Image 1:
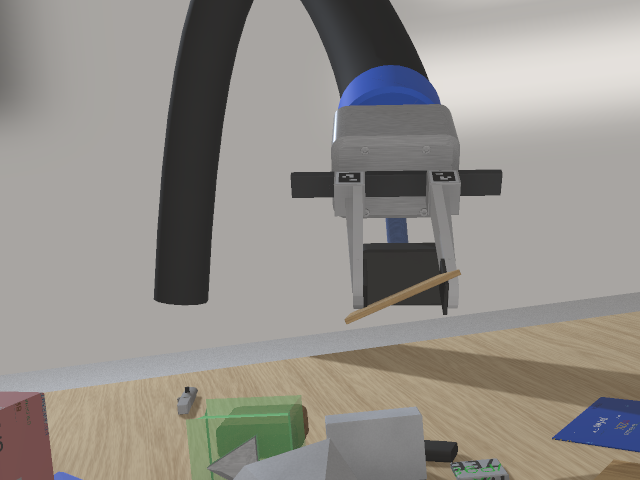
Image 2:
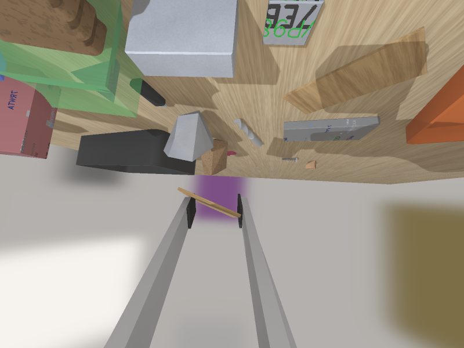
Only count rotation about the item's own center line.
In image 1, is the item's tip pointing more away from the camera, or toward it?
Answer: toward

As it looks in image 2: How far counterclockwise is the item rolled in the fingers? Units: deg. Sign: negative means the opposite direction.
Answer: -23

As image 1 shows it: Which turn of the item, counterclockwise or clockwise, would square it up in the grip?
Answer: clockwise

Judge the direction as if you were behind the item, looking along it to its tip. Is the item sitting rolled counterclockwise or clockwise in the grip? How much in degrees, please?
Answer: 23° clockwise
